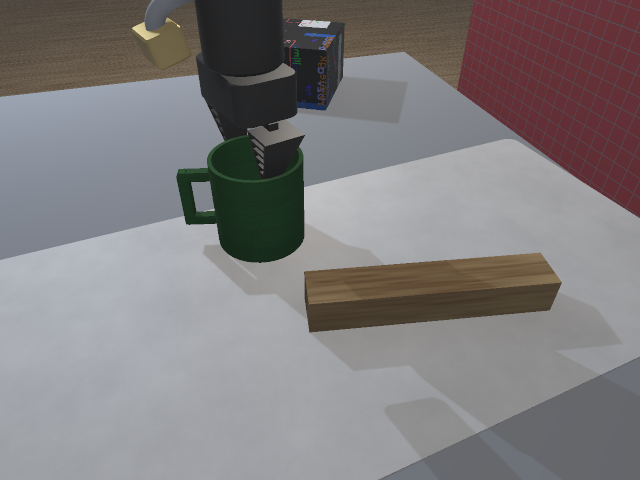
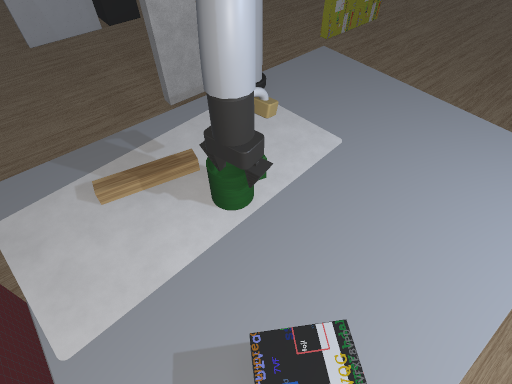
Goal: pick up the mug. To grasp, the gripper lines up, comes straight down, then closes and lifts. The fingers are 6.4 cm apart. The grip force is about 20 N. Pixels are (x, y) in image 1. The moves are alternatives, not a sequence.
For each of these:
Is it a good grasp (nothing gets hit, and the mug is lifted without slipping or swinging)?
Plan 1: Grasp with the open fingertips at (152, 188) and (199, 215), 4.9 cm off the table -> No.
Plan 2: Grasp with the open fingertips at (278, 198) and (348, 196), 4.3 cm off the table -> Yes.
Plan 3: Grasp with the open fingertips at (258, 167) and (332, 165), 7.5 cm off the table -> Yes.
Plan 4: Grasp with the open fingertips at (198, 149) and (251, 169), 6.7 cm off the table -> Yes.
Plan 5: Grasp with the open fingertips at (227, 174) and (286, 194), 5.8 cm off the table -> No.
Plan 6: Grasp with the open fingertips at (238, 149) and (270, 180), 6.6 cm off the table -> Yes.
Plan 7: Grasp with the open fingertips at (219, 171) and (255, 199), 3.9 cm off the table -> Yes.
